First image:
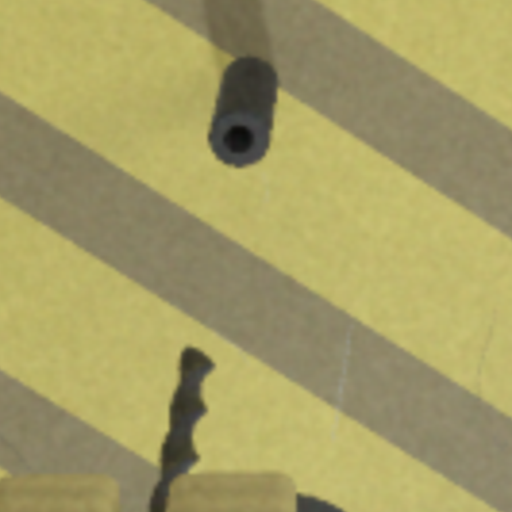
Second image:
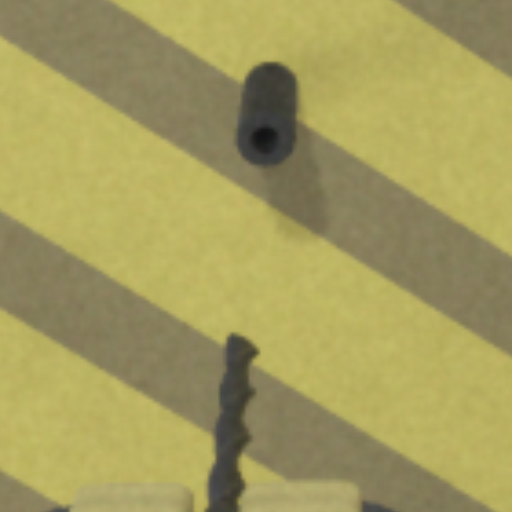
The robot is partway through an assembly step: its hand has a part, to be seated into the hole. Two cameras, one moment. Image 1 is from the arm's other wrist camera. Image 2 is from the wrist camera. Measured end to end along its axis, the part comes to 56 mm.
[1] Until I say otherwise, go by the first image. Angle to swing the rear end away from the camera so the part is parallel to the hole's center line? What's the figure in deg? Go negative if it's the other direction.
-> 0
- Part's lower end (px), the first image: [198, 357]
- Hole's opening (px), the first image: [239, 139]
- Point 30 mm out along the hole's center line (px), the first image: [220, 240]
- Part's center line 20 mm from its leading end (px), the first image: [177, 468]
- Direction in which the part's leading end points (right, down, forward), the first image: [0.02, -0.27, 0.96]
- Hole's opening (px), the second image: [265, 140]
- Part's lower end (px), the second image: [242, 344]
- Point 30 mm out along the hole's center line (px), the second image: [255, 234]
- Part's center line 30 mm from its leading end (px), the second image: [225, 509]
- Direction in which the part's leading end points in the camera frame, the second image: [-0.03, -0.26, 0.96]
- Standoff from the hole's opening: 57.0 mm
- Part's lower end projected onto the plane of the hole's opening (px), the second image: [264, 140]
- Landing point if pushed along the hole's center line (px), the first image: [239, 139]
